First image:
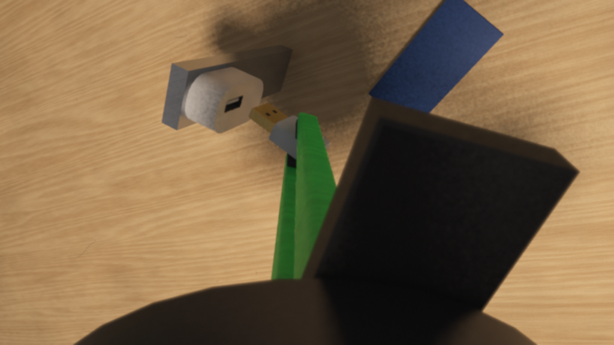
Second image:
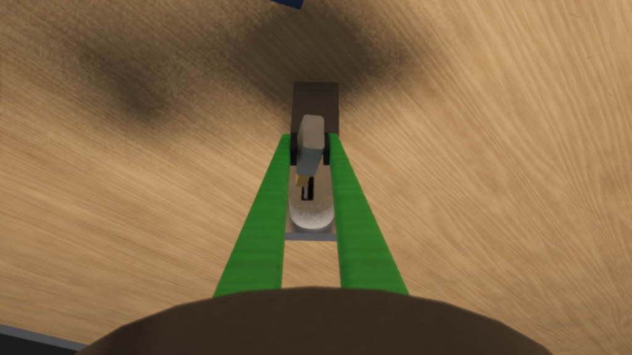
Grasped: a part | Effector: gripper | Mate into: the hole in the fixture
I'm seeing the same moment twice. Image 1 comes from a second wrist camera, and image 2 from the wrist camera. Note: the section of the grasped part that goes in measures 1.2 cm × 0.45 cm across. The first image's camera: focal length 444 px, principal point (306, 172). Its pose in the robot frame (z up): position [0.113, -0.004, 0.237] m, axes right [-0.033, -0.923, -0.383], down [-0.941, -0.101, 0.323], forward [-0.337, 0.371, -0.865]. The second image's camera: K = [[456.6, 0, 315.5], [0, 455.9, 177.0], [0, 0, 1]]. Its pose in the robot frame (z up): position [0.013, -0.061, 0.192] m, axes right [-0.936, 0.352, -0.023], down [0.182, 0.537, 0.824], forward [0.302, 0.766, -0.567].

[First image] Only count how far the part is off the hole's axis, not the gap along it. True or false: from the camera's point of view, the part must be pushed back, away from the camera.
True
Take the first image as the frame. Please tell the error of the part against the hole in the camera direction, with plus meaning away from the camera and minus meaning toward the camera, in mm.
-1.7 mm
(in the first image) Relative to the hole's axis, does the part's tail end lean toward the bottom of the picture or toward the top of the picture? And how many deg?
Down, 10°
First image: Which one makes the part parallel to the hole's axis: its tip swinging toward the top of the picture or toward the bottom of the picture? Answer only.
Down
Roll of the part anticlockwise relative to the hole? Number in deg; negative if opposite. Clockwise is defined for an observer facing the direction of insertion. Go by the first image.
2
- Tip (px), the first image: (258, 109)
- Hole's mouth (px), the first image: (233, 104)
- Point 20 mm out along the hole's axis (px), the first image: (275, 123)
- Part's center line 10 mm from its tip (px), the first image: (277, 123)
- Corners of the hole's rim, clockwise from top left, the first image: (226, 101), (243, 95), (240, 106), (224, 112)
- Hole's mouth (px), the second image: (307, 188)
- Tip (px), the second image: (301, 174)
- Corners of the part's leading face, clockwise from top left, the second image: (296, 162), (306, 162), (306, 187), (295, 186)
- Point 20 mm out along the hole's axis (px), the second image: (307, 161)
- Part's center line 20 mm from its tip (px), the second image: (308, 148)
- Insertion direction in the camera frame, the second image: [-0.01, 0.57, 0.82]
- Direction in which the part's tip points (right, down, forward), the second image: [-0.17, 0.50, 0.85]
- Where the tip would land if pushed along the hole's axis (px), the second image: (301, 189)
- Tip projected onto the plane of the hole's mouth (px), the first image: (234, 98)
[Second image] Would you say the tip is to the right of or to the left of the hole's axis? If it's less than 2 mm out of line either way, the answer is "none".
Left
